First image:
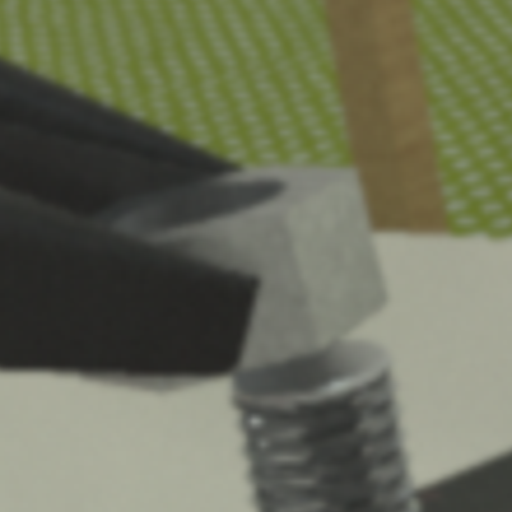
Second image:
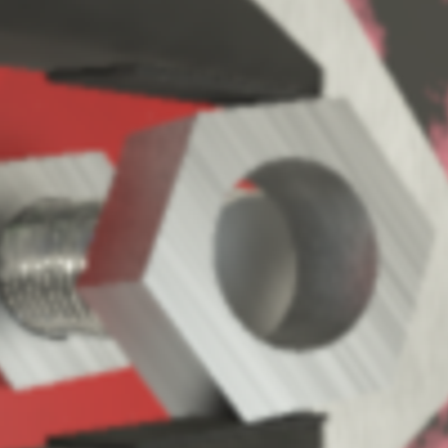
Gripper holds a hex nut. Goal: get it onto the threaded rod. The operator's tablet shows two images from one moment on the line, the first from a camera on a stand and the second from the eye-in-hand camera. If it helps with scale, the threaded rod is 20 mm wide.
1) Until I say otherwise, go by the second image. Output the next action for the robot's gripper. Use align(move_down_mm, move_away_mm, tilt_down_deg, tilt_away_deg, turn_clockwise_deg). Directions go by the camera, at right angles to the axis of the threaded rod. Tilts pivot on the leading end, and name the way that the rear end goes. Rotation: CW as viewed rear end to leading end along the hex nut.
align(0.7, 8.1, 4, 4, 0)
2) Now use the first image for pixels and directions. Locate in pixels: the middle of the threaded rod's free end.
(309, 364)
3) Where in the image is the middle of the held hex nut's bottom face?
(236, 342)
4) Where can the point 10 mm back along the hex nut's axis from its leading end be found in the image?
(215, 262)
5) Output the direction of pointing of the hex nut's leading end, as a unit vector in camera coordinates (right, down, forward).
[0.19, 0.95, 0.25]
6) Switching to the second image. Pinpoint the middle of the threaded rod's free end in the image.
(257, 270)
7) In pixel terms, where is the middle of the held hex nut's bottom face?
(219, 264)
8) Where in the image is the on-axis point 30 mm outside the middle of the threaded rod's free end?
(422, 271)
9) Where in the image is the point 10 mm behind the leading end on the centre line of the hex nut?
(264, 258)
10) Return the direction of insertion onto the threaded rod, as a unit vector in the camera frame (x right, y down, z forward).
[-0.57, 0.00, 0.82]
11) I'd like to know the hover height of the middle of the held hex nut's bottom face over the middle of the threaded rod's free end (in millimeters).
3.9 mm
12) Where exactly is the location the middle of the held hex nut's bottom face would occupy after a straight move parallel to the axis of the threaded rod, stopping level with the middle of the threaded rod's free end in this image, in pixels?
(200, 264)
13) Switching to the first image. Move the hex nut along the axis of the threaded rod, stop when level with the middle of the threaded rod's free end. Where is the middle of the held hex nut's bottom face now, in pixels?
(242, 372)
